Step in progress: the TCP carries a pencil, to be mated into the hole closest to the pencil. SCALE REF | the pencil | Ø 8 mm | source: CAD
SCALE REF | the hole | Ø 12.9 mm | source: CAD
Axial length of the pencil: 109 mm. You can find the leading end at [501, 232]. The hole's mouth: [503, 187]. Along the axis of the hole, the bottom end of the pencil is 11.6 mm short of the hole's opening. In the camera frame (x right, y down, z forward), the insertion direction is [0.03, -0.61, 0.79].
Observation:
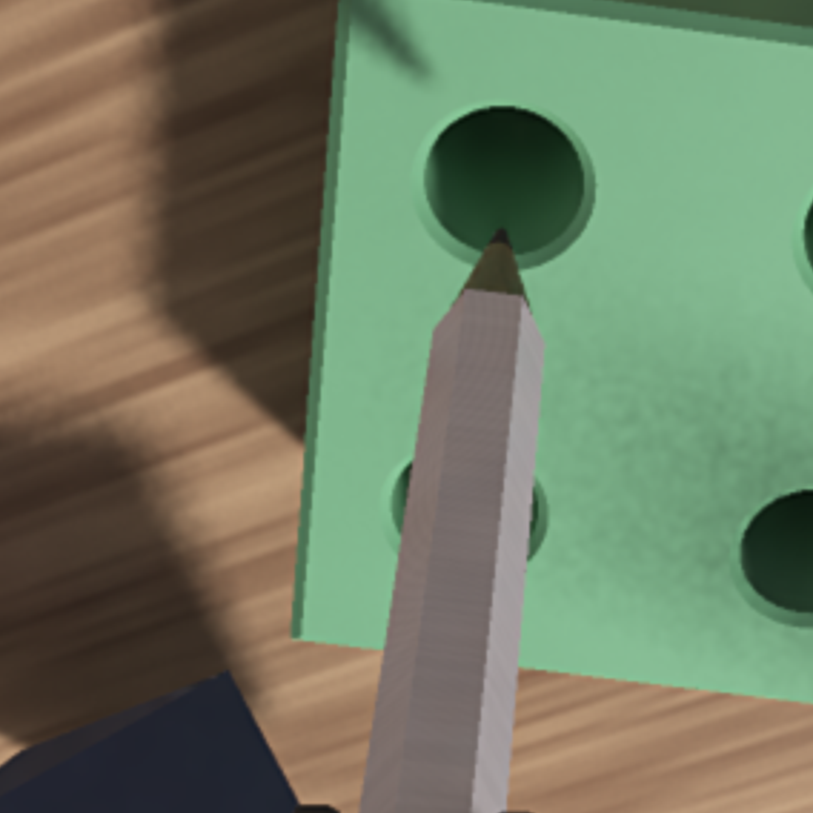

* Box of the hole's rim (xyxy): [423, 110, 584, 260]
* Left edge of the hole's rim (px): [423, 176]
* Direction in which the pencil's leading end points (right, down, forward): [0.04, -0.62, 0.79]
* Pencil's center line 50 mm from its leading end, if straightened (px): [457, 597]
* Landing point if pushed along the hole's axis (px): [509, 167]

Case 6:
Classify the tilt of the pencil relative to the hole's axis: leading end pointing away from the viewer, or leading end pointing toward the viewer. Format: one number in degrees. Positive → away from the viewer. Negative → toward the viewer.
-0.5

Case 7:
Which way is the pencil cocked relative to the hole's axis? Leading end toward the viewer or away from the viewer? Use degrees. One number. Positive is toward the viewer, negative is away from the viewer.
+0.5

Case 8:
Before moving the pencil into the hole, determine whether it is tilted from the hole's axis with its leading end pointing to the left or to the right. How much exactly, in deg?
0.0°

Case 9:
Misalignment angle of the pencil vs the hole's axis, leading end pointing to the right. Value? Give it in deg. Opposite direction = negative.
0.0

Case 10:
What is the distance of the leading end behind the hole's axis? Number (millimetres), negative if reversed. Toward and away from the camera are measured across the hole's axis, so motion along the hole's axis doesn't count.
-1.7

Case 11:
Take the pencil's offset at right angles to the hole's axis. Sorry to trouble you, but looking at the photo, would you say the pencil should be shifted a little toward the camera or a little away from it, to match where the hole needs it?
away
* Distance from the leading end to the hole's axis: 1.8 mm
